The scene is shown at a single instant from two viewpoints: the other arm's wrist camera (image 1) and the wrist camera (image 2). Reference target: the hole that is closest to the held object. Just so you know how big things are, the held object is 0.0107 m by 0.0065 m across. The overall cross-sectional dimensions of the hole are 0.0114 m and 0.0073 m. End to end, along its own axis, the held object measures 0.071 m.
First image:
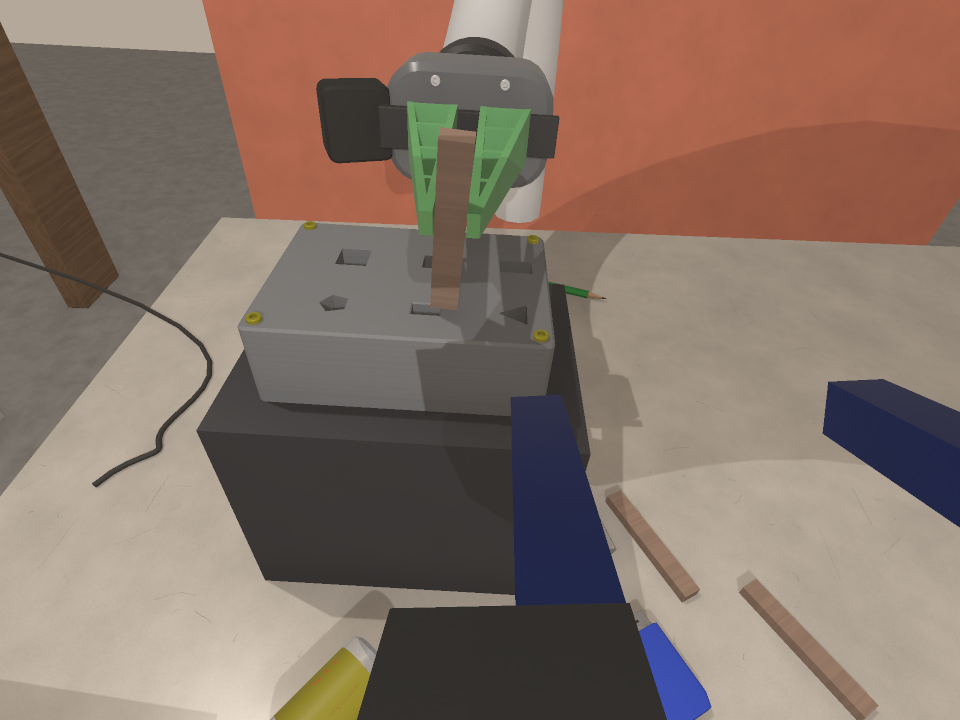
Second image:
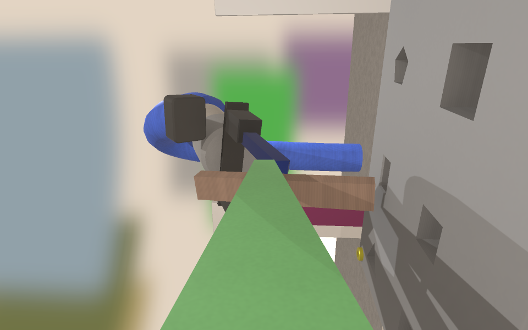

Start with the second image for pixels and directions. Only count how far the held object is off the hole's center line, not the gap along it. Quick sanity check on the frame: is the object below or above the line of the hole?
Below

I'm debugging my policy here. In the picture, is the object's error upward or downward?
Downward

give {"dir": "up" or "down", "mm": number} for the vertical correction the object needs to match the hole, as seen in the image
{"dir": "up", "mm": 7}

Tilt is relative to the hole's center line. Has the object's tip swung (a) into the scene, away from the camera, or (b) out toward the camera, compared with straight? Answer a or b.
b

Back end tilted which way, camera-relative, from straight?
Away from the camera.

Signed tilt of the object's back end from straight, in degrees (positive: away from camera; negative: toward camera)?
+12°

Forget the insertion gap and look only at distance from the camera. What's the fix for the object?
Move it toward the camera.
